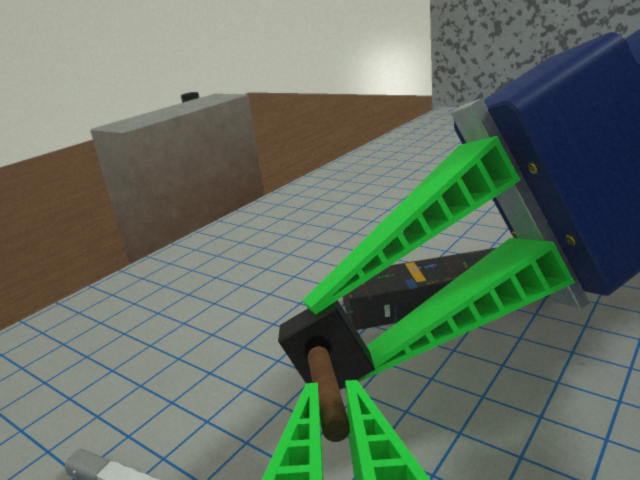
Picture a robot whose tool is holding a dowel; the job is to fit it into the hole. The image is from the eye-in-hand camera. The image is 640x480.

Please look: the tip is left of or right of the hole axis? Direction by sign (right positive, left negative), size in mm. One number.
0.0
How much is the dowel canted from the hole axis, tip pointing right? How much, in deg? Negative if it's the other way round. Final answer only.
-4
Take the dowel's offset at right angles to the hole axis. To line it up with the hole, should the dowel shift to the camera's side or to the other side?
the other side
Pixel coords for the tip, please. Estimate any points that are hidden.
(318, 355)
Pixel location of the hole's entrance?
(317, 349)
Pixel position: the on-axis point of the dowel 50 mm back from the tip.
(336, 429)
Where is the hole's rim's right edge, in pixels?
(330, 349)
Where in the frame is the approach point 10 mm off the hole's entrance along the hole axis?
(318, 360)
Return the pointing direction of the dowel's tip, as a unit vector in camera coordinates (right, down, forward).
[-0.10, -0.18, 0.98]
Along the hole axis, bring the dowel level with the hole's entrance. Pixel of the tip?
(317, 343)
